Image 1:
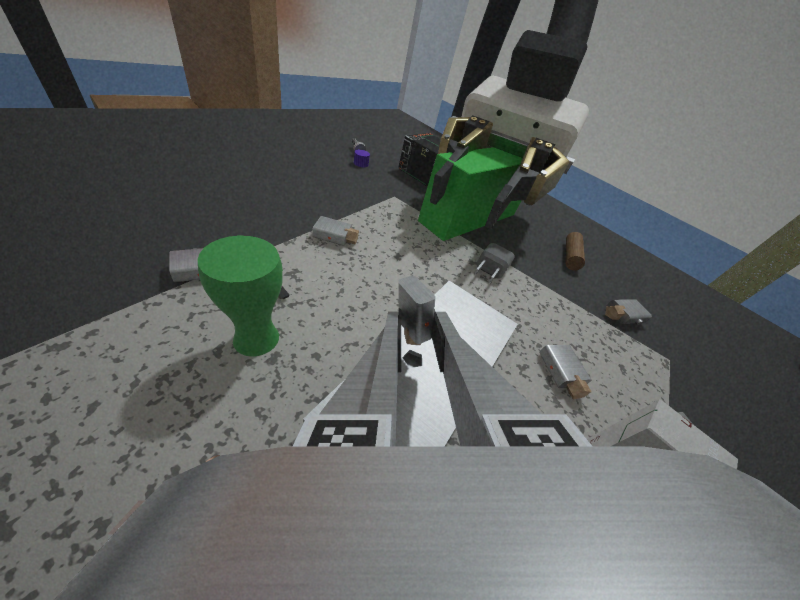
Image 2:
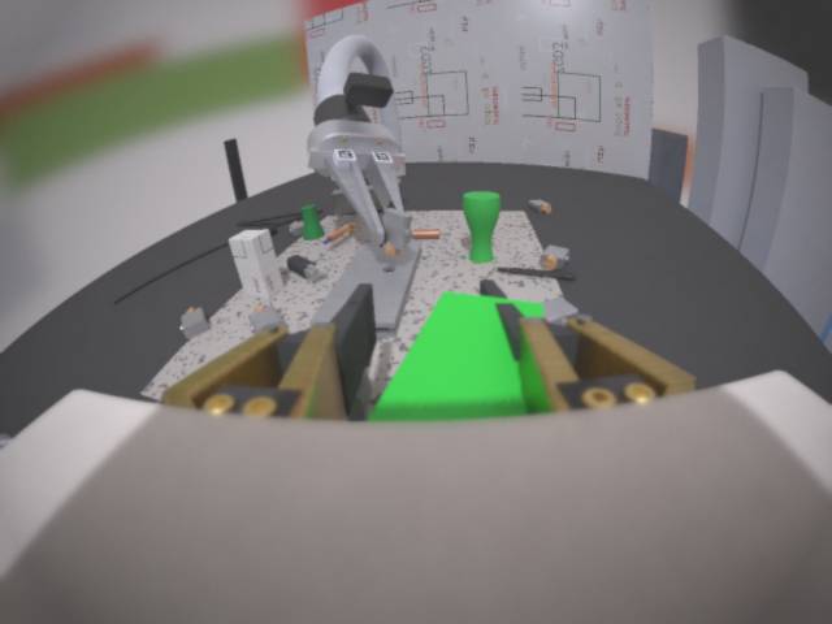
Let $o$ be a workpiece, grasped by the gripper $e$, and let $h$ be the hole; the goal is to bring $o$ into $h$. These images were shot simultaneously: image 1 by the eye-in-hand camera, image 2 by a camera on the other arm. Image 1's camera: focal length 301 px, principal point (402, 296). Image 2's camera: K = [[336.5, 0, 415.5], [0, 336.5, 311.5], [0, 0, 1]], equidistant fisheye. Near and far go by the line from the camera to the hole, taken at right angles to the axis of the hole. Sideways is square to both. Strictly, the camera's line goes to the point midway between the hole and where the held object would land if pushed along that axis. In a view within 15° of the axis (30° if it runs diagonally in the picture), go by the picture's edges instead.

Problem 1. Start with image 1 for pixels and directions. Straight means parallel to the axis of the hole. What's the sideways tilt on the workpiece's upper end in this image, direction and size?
Left, 14°

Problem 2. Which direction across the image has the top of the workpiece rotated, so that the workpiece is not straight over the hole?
Left

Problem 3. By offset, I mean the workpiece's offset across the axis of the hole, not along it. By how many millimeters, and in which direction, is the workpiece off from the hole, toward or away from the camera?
2 mm away from the camera

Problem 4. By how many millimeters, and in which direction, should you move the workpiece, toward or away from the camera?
2 mm toward the camera

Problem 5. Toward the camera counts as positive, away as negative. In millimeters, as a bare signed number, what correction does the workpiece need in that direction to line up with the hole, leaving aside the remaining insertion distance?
2

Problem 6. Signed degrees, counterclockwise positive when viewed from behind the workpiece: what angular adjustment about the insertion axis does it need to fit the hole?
+26

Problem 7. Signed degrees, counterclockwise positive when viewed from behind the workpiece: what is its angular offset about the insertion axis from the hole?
-26

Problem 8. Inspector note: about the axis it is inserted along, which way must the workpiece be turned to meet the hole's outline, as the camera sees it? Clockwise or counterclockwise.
counterclockwise

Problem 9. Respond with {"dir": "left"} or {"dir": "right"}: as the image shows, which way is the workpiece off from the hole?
{"dir": "left"}
